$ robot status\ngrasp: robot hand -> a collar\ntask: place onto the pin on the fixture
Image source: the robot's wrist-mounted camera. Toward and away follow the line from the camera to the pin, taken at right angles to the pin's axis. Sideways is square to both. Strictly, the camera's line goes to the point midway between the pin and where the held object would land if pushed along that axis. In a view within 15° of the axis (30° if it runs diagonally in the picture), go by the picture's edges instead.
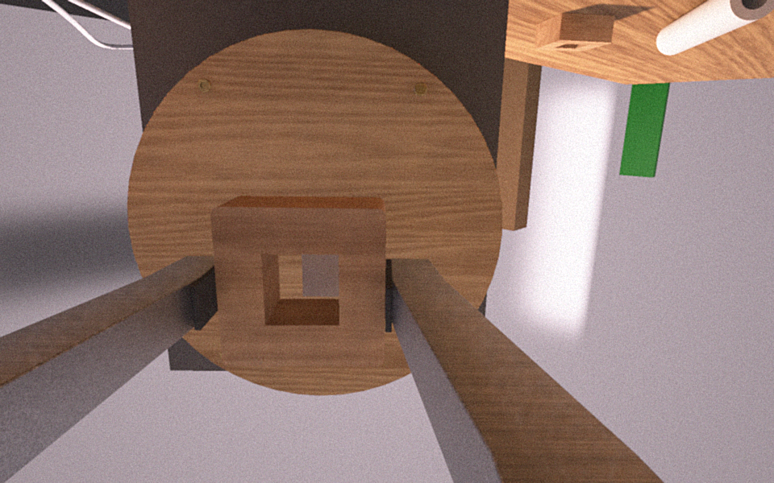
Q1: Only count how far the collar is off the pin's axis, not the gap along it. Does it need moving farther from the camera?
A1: Yes.
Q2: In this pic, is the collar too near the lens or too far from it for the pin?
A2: Too near
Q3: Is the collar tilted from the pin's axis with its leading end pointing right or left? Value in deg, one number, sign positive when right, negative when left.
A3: -1
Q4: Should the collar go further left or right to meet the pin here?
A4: right
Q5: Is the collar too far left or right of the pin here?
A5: left
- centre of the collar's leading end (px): (311, 268)
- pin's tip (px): (324, 275)
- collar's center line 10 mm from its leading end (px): (305, 280)
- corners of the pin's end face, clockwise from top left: (301, 254), (346, 254), (346, 296), (302, 296)
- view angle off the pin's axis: 20°
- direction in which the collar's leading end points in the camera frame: [-0.02, -0.24, 0.97]
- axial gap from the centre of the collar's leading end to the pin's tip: 10 mm
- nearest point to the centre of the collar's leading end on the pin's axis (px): (319, 287)
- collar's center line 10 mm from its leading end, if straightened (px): (305, 280)
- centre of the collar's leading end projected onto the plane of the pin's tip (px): (316, 257)
